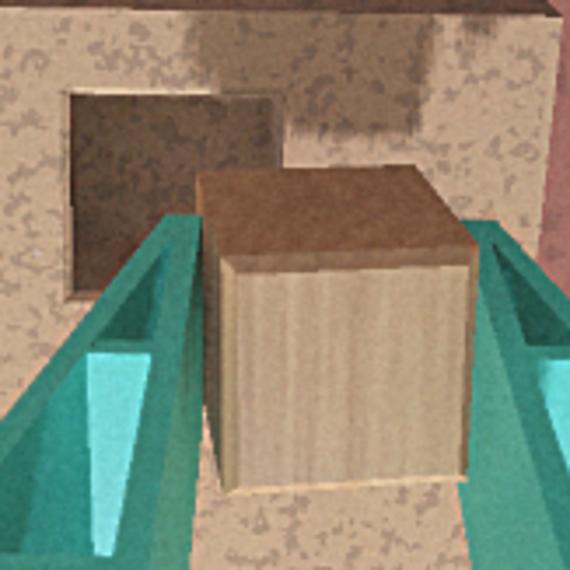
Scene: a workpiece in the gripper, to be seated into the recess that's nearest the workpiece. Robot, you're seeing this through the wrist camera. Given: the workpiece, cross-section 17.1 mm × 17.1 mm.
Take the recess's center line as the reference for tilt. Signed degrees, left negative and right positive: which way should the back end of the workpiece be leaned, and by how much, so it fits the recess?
-2.9°

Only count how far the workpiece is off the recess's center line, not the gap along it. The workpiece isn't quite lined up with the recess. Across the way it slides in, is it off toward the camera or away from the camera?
away

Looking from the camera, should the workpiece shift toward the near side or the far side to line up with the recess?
Near side

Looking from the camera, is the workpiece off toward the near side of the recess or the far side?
Far side

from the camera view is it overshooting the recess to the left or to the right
to the right

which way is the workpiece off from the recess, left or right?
right

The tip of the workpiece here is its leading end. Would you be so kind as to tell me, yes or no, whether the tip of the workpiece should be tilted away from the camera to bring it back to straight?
No

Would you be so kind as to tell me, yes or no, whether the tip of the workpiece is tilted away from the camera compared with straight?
Yes
